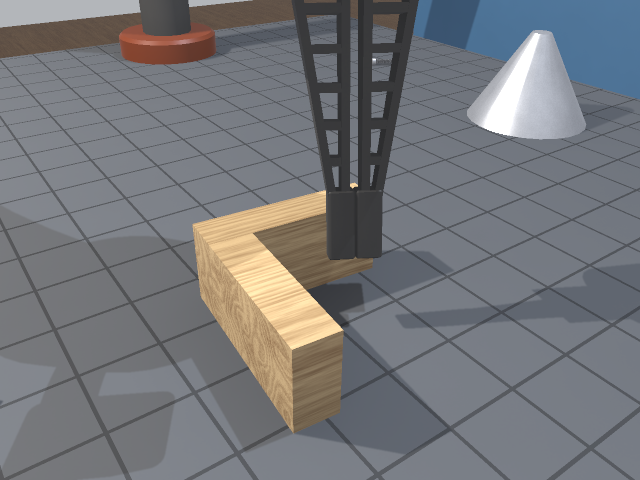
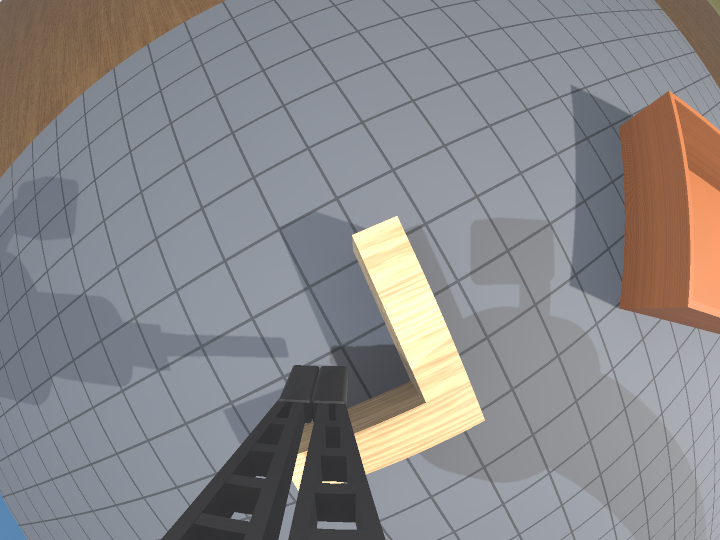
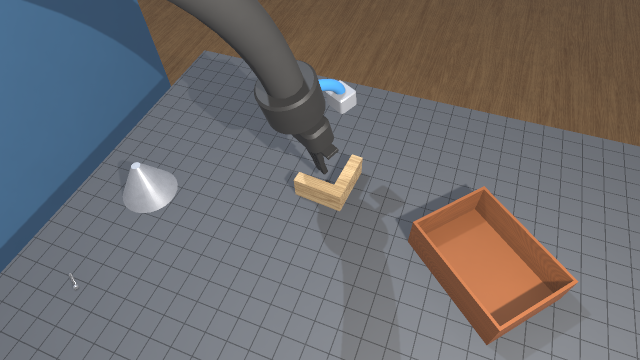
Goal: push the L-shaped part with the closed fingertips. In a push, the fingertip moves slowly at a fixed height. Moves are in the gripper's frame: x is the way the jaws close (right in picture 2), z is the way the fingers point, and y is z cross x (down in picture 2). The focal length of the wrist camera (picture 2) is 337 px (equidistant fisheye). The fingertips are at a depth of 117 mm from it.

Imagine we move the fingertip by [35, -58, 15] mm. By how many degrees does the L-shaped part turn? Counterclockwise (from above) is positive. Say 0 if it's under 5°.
-26

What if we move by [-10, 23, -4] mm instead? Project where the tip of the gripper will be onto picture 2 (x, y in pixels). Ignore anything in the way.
[294, 431]

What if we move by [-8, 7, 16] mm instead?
[305, 373]

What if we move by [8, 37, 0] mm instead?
[343, 454]

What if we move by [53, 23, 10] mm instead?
[450, 410]

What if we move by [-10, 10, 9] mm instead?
[297, 386]
